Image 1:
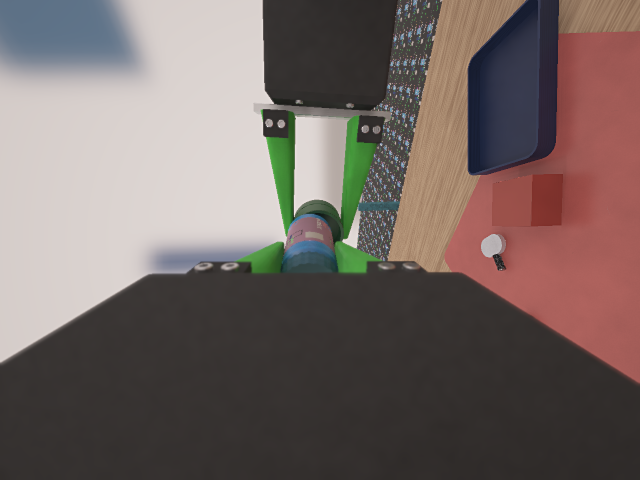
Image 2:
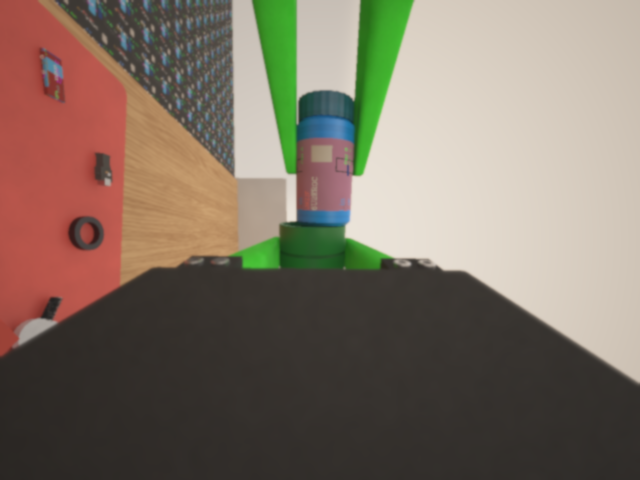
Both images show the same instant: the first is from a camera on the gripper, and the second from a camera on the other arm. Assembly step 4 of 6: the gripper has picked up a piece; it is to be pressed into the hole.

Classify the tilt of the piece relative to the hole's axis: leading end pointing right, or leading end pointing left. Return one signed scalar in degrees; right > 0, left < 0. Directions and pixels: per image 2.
0
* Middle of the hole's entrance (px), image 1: (317, 235)
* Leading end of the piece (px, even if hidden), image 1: (309, 233)
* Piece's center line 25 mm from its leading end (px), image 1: (309, 247)
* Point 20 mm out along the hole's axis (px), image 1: (318, 246)
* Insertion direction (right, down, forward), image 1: [-0.04, -0.44, 0.90]
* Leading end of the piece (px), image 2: (323, 223)
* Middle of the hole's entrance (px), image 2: (312, 223)
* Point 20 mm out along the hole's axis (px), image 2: (313, 191)
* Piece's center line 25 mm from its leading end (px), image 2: (324, 183)
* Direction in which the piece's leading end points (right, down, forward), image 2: [-0.02, 0.99, 0.16]
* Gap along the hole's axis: 0 mm
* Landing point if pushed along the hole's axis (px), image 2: (323, 224)
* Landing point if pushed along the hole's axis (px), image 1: (309, 233)
